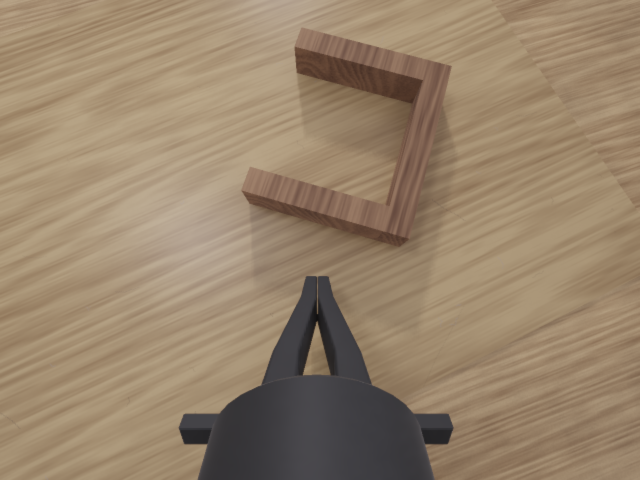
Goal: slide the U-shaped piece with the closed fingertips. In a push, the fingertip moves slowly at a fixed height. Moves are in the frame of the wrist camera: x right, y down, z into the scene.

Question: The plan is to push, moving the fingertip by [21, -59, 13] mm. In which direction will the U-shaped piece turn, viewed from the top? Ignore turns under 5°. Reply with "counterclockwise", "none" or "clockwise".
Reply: none
